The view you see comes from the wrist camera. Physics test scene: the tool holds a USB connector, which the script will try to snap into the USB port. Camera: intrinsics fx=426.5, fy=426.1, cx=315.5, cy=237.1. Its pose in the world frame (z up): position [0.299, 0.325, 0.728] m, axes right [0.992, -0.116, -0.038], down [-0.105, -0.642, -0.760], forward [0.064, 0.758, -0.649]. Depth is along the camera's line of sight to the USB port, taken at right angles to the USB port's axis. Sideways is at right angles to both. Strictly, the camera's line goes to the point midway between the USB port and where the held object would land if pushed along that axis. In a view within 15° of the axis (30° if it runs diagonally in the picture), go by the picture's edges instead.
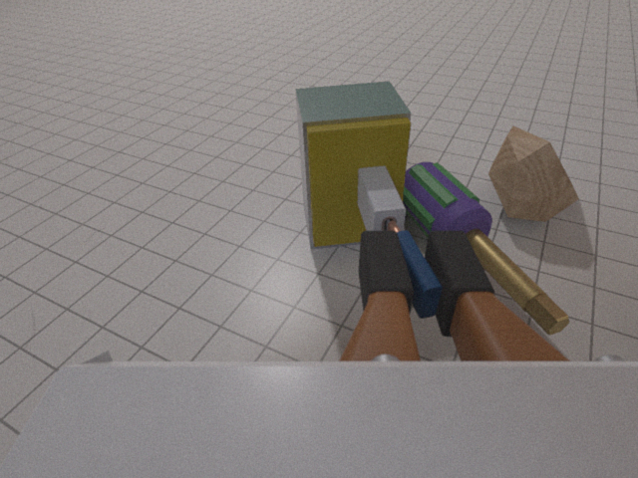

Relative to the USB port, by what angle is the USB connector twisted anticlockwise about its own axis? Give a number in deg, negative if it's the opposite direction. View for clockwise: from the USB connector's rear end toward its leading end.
-2

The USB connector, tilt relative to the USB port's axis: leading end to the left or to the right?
left

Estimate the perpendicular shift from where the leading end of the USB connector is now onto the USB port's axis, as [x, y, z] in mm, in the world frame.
[-0.6, 0.0, 0.3]

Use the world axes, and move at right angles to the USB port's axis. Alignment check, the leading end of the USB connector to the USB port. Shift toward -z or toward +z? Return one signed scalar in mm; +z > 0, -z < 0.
0.3

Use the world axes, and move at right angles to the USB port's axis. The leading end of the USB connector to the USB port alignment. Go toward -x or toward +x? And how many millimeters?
0.6 mm -x

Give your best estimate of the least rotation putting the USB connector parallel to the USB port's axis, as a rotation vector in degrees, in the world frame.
[0, 0, -5]

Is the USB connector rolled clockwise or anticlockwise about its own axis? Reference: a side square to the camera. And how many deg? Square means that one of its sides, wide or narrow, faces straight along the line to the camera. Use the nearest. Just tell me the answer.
28° clockwise

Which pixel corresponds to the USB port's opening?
(388, 229)

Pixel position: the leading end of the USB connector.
(390, 230)

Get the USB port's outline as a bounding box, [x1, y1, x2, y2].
[383, 218, 393, 240]

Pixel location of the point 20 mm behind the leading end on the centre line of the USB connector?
(414, 275)

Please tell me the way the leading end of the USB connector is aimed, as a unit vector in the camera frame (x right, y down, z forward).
[-0.21, -0.63, 0.75]

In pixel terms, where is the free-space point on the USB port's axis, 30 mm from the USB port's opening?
(416, 302)

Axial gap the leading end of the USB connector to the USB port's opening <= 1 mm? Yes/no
yes

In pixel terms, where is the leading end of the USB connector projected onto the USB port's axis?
(388, 230)

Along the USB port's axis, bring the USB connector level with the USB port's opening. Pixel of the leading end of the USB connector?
(390, 230)

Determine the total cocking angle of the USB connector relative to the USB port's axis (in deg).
5
